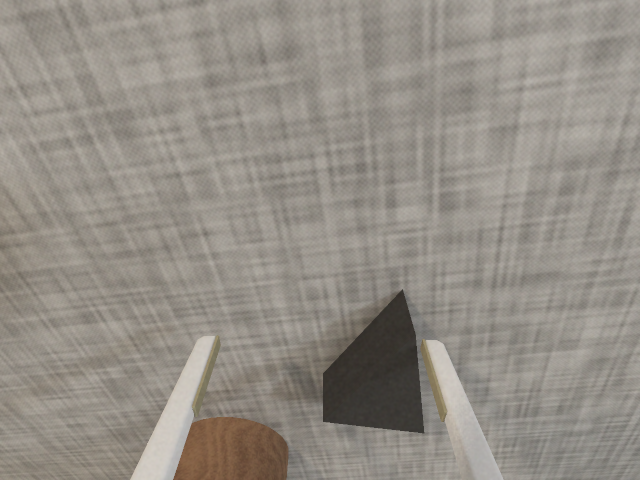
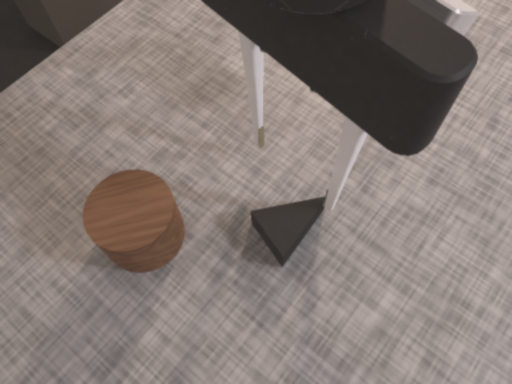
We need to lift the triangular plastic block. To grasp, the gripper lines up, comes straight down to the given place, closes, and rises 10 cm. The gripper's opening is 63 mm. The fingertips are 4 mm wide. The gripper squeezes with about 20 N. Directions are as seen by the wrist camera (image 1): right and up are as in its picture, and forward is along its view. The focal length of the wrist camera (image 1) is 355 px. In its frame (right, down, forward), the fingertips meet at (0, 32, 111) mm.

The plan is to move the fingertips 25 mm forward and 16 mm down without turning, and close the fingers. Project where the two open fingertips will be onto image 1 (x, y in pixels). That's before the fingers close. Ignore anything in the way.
(238, 363) and (402, 366)

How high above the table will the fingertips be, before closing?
7 mm

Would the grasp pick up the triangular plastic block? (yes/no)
no

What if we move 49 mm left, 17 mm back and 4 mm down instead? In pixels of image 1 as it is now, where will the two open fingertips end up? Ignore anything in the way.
(17, 372) and (253, 377)

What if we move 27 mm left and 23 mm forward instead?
(167, 322) and (333, 325)

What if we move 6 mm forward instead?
(225, 334) and (415, 338)
